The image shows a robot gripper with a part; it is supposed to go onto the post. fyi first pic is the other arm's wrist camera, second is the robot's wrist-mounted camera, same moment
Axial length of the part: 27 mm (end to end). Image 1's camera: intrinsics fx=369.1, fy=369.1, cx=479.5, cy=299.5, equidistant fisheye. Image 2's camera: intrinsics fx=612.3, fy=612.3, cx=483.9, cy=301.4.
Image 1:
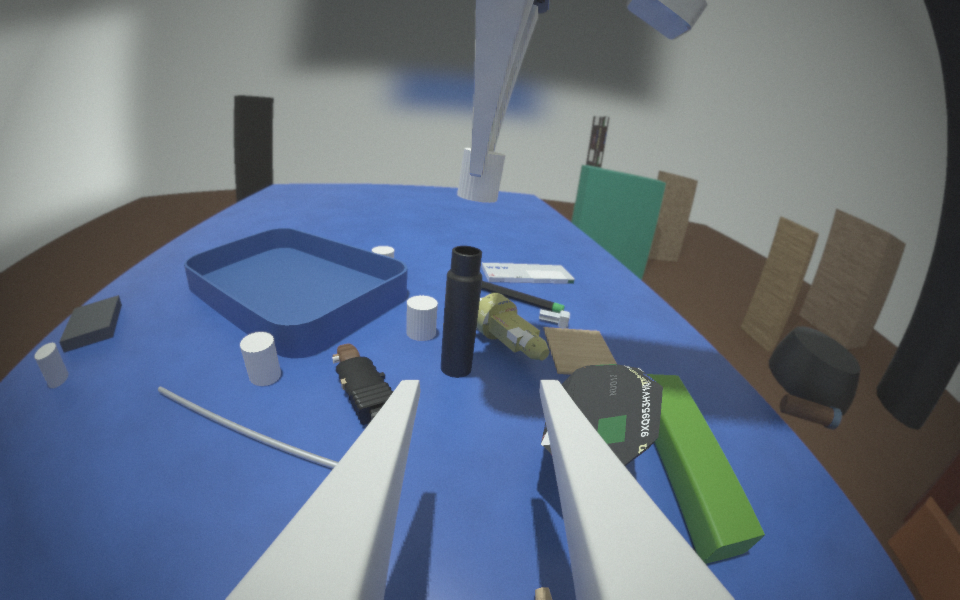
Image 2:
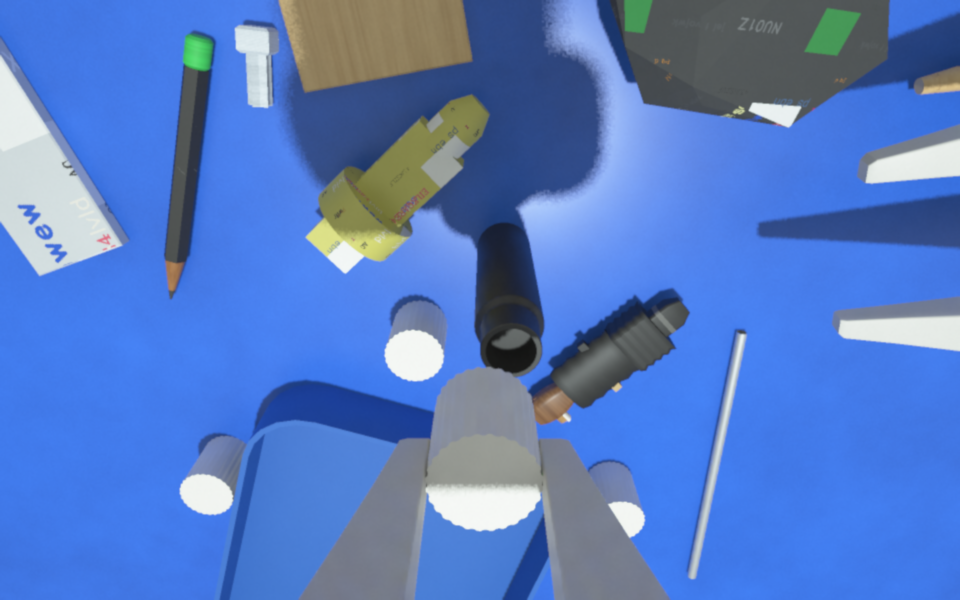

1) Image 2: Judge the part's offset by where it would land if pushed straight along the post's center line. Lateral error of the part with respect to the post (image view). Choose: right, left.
Left
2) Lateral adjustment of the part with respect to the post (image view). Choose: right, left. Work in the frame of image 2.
Right
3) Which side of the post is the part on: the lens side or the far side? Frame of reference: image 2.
the lens side
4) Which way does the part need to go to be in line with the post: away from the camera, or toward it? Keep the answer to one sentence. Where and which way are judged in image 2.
It needs to go away from the camera.
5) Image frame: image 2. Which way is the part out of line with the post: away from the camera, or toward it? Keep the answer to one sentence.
It is out of line toward the camera.
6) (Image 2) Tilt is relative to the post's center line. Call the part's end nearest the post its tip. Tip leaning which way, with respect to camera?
Away from the camera.
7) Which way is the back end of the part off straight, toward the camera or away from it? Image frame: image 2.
Toward the camera, by 3°.
